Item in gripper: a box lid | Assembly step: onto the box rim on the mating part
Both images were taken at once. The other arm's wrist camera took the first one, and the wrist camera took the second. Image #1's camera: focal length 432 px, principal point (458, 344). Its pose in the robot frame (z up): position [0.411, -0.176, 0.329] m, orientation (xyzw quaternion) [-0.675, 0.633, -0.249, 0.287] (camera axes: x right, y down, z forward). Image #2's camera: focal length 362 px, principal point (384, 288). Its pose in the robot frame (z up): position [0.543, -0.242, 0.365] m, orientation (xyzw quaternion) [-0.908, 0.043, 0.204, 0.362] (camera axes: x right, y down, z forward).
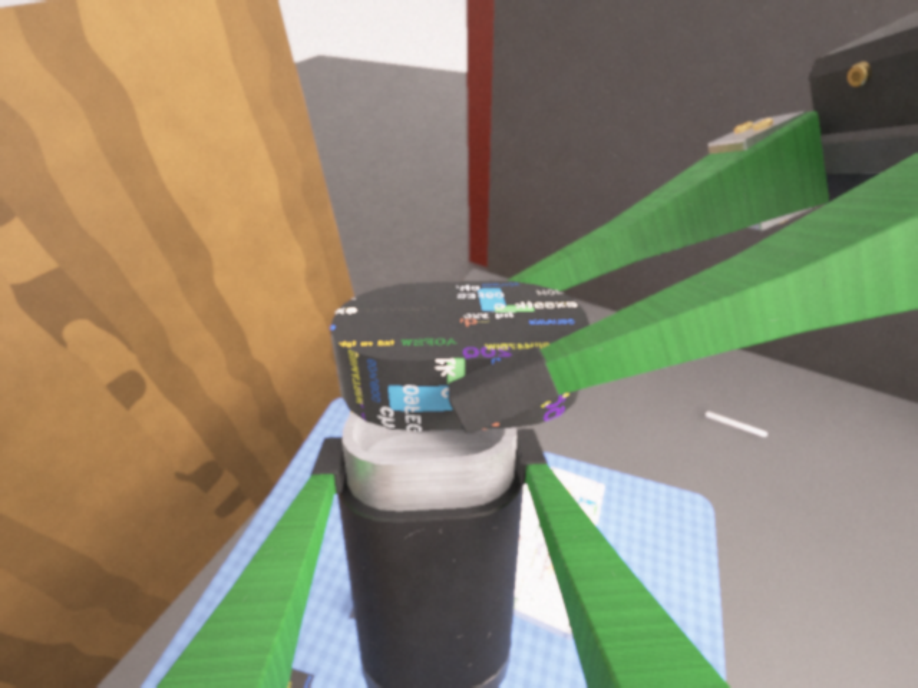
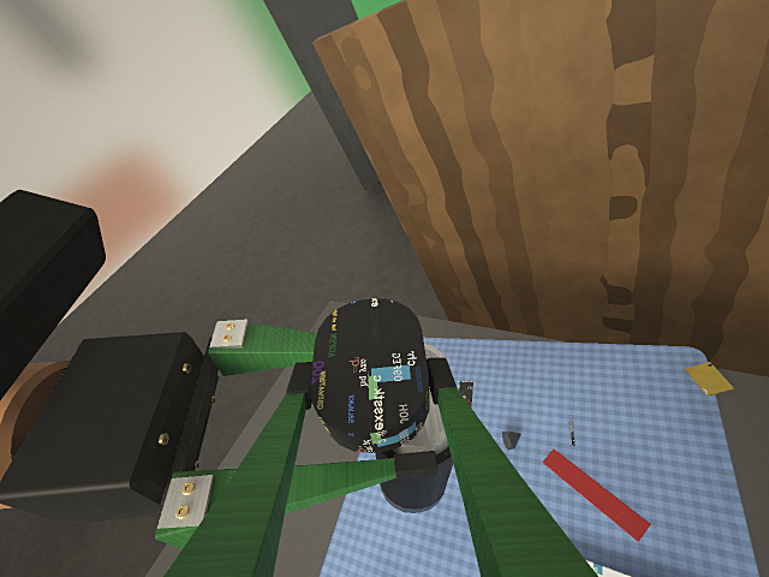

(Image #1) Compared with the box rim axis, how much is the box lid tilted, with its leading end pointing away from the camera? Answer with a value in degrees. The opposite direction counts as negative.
4

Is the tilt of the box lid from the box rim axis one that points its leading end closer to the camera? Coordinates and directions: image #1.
No

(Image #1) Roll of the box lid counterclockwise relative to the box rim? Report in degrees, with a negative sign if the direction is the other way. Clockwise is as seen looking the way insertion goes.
-2

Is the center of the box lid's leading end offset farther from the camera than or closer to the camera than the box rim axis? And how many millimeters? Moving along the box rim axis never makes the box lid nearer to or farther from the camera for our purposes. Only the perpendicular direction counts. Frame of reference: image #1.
18.3 mm closer

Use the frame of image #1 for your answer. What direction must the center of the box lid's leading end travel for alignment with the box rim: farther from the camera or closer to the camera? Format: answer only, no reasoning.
Farther

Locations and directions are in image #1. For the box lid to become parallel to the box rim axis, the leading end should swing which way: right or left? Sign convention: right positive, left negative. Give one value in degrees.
-1

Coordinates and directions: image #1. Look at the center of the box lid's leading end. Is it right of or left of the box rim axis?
Right

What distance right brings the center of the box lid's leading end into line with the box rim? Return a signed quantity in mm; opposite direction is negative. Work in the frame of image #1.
-8.6
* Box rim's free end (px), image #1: (430, 423)
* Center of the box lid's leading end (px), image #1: (460, 375)
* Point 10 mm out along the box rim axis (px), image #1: (429, 396)
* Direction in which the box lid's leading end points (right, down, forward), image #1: [0.01, 0.88, 0.47]
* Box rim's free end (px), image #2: (415, 388)
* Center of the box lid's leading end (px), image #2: (374, 379)
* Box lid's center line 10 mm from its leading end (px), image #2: (371, 366)
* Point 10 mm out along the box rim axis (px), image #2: (415, 378)
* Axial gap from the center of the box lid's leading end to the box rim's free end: 26.5 mm
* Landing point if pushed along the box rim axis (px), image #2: (377, 407)
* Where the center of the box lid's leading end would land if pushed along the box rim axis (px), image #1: (460, 460)

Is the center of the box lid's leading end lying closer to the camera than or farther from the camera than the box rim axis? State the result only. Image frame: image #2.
Closer

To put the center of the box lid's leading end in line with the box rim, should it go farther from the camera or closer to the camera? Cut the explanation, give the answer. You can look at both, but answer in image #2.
Farther
